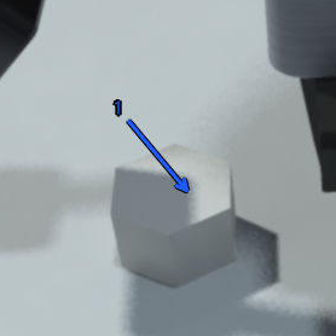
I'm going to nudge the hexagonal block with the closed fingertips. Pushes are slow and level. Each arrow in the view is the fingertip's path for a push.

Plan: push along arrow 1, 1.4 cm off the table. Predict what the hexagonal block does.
It slides, and turns clockwise by about 30° (seen from above).
